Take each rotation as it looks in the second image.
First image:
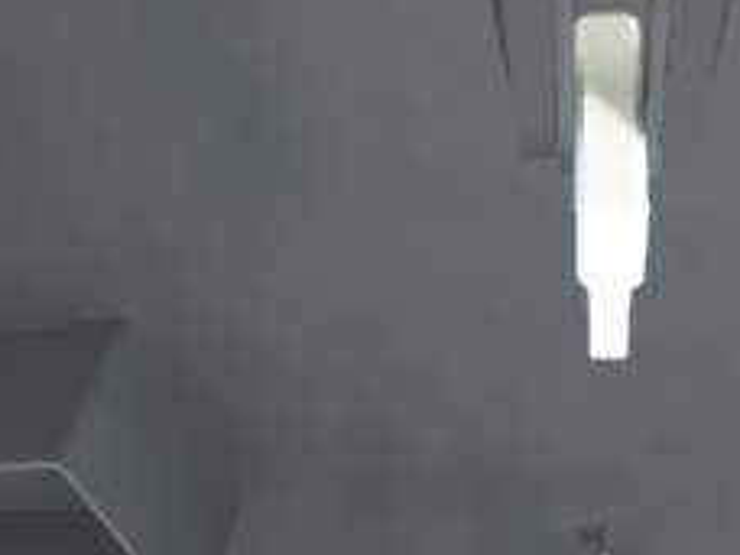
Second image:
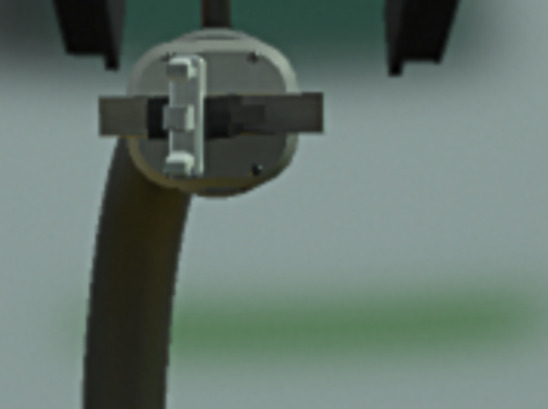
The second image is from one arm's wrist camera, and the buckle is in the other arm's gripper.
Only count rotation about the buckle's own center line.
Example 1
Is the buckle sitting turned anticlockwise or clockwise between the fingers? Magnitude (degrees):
Clockwise, 2°
